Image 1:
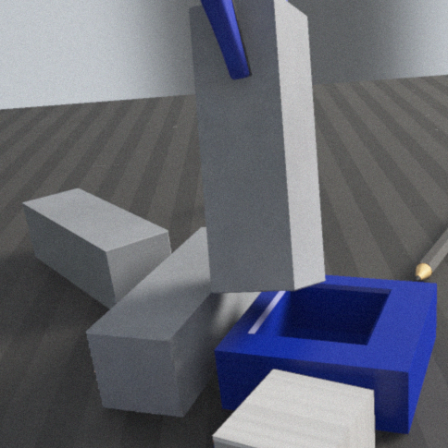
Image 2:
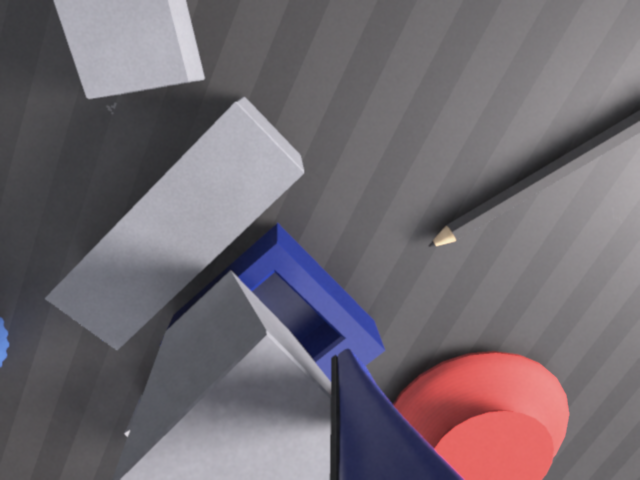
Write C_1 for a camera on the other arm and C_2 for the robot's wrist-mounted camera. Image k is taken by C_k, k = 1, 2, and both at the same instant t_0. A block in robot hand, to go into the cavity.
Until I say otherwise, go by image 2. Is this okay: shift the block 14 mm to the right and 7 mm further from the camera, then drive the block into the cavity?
No. Swing the block's rear end 7° to the left and 20° further from the camera, pivoting on its tip. Then make that move, and push it straight in.
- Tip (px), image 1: (270,287)
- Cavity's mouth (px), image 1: (323,310)
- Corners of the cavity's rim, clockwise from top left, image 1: (289,282), (387,290), (364,343), (252,331)
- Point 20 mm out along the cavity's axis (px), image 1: (319,250)
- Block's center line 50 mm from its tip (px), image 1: (258,121)
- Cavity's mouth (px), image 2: (272,337)
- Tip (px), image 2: (228,329)
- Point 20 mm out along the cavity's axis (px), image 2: (270,375)
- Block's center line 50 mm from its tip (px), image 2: (242,385)
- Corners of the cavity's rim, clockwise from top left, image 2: (200,336), (274,273), (341,338), (270,394)
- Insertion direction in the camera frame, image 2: [-0.08, -0.35, 0.93]
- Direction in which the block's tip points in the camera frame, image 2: [-0.25, -0.03, 0.97]
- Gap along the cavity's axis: 8 mm
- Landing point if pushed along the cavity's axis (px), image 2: (231,316)
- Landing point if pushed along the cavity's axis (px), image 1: (272,311)
